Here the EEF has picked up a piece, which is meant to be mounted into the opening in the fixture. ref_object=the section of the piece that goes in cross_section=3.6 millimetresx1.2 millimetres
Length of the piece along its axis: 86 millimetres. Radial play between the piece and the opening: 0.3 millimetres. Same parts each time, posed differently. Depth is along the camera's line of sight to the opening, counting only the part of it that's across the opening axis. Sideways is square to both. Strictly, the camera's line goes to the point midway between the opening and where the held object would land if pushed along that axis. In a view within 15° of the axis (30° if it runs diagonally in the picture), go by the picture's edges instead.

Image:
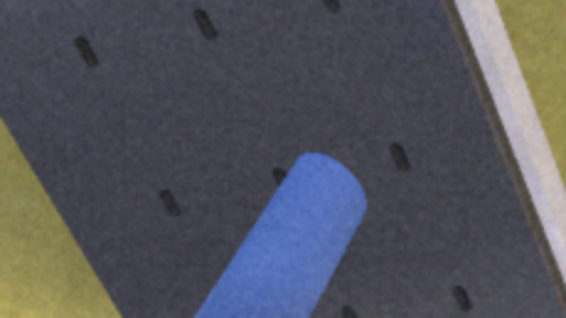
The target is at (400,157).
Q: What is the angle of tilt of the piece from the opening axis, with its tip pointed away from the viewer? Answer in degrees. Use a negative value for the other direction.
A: 0
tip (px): (348,158)
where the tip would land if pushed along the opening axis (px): (379,106)

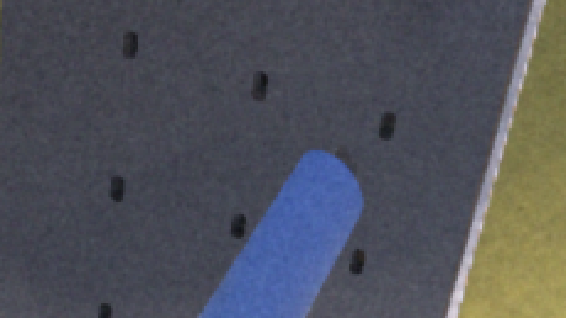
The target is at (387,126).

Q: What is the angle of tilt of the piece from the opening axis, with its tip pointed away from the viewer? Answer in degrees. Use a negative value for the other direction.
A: 0
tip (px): (347,158)
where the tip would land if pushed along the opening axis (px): (384,96)

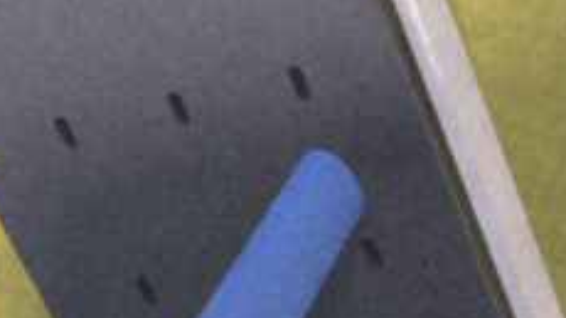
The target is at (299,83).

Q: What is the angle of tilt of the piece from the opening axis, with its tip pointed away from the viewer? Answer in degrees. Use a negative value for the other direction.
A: 1
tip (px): (347,158)
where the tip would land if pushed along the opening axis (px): (353,152)

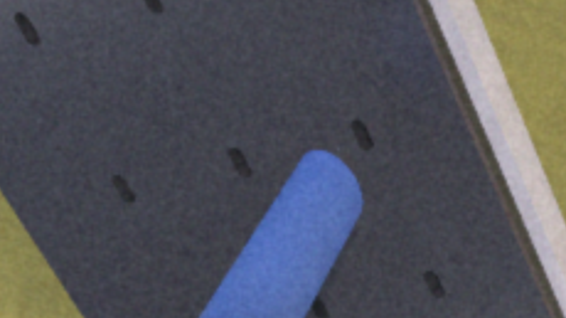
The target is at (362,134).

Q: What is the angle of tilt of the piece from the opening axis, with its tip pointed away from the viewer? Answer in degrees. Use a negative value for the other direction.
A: 0
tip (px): (347,158)
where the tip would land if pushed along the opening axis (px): (362,134)

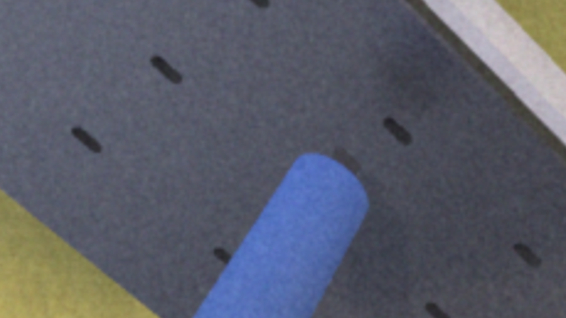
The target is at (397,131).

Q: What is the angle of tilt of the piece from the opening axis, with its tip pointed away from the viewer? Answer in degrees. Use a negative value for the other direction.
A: 2
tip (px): (348,158)
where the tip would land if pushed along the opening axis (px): (365,128)

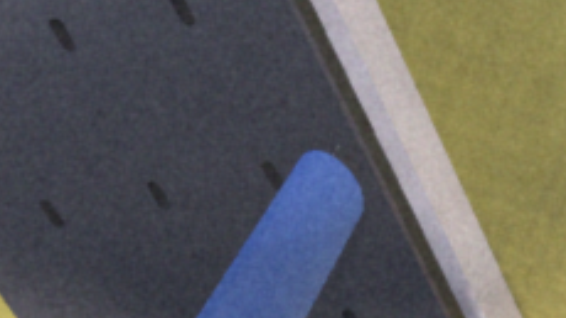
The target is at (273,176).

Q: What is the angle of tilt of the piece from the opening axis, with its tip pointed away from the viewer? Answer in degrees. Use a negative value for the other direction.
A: 5
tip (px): (347,158)
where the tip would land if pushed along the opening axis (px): (348,157)

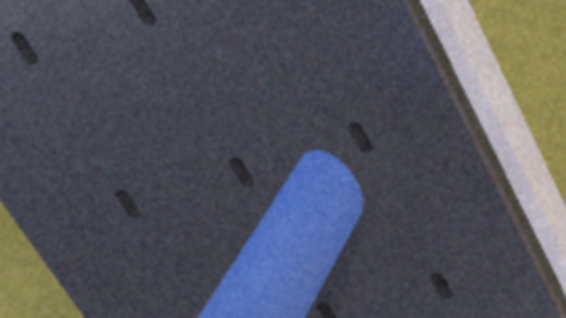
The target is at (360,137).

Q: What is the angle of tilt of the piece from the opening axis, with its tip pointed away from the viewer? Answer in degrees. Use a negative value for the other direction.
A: 0
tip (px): (347,158)
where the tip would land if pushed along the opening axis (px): (360,137)

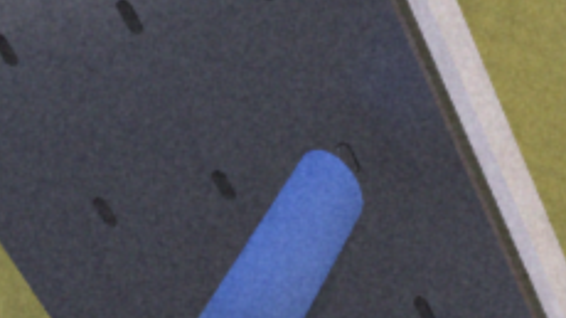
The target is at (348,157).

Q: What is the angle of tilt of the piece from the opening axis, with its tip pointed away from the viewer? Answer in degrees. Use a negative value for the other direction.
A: 0
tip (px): (347,158)
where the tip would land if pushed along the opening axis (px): (348,158)
